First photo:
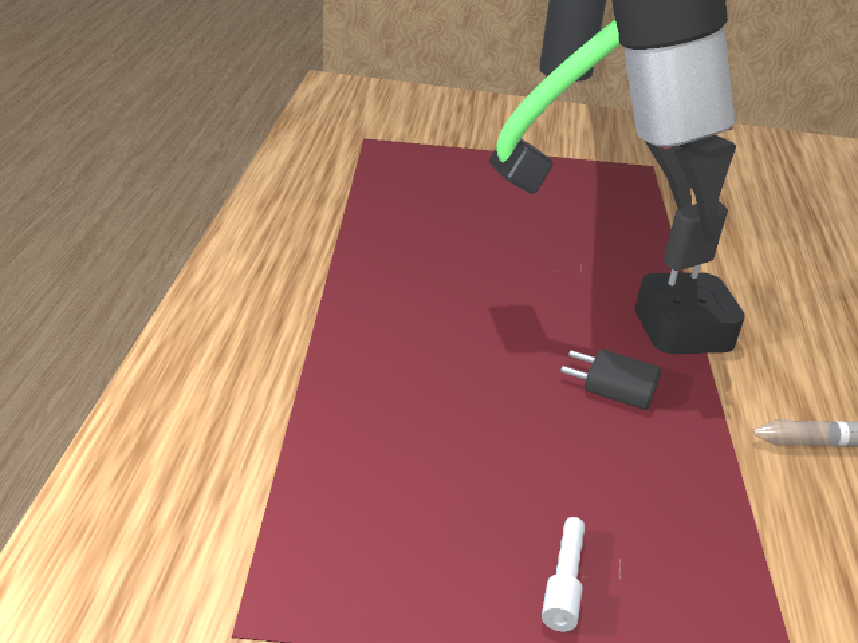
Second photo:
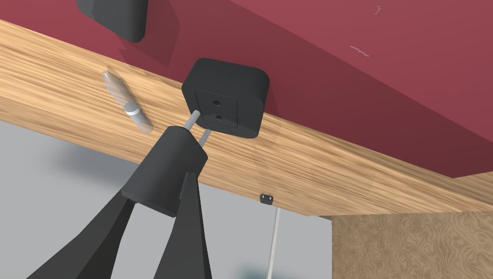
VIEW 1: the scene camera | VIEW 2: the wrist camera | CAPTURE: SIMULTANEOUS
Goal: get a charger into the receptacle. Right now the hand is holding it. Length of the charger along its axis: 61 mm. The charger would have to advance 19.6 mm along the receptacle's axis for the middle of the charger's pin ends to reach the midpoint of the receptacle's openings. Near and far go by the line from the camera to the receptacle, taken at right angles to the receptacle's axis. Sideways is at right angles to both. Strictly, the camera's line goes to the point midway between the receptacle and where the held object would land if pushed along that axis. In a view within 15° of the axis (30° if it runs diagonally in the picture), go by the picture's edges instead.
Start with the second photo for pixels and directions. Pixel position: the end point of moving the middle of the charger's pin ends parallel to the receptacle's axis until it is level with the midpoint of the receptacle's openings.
(212, 100)
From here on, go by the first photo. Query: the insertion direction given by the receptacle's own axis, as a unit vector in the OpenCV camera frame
[-0.08, 0.80, 0.59]
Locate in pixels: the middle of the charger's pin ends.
(682, 280)
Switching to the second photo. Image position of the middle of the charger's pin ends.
(203, 121)
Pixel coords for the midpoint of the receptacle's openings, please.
(218, 111)
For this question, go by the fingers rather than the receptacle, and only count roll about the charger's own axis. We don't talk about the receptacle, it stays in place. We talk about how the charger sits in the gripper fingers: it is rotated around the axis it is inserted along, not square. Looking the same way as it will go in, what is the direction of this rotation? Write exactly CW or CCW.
CCW
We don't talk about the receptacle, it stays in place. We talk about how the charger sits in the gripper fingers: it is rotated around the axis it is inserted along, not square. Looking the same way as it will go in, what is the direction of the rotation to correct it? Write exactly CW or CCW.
CW
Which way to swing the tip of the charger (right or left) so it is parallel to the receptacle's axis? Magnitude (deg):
7° left
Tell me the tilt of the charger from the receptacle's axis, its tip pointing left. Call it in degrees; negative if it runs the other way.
-7
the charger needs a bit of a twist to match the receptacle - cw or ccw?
cw
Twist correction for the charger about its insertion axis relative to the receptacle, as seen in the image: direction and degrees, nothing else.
clockwise 17°
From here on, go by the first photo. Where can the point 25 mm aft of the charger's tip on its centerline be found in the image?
(690, 252)
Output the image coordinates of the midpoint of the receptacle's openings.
(689, 301)
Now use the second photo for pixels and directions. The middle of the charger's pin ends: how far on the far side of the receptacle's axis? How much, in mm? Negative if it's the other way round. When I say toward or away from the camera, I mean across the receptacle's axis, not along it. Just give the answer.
-10
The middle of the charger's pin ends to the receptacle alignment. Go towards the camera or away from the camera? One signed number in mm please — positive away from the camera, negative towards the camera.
10
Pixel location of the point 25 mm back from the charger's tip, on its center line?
(185, 151)
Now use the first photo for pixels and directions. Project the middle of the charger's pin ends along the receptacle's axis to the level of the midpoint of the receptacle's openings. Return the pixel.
(676, 303)
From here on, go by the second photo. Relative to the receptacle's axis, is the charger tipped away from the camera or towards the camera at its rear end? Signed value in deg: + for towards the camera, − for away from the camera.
1
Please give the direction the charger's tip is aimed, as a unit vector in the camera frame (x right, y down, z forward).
[0.33, -0.79, 0.52]
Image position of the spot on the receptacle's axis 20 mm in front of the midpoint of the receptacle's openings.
(209, 131)
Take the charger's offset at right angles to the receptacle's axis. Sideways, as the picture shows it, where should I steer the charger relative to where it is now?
Further right
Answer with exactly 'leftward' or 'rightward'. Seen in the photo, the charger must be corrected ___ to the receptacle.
rightward
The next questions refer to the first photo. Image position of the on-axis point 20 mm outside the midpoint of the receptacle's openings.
(696, 277)
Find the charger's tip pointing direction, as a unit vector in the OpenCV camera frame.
[-0.03, 0.73, 0.68]
